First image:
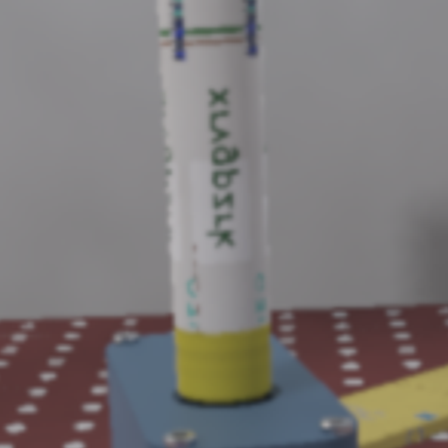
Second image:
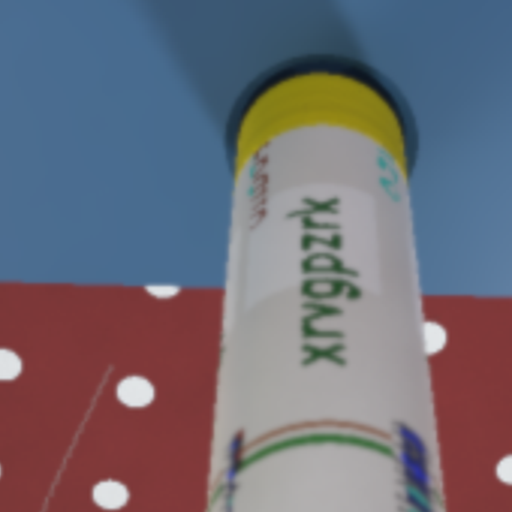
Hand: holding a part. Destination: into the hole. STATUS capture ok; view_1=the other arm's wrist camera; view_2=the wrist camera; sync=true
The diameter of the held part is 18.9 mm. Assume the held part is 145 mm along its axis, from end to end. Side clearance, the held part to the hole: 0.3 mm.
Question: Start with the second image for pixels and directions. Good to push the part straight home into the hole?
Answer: Yes. It's lined up and straight, so push it straight in.
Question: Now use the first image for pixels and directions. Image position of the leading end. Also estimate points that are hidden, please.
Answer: (225, 392)
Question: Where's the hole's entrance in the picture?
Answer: (226, 393)
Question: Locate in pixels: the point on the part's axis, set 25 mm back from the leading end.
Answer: (220, 269)
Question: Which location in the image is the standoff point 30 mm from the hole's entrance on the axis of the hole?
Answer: (220, 244)
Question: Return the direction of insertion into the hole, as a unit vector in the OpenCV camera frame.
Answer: [0.06, 0.95, 0.30]
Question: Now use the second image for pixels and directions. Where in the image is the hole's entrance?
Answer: (321, 144)
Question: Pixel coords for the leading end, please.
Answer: (320, 146)
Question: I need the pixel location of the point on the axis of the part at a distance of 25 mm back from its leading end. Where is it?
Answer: (322, 253)
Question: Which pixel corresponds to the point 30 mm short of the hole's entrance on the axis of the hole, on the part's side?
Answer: (323, 275)
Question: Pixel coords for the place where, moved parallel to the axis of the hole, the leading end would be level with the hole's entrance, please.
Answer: (320, 145)
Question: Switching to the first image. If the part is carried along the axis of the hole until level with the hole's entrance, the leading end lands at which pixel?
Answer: (225, 393)
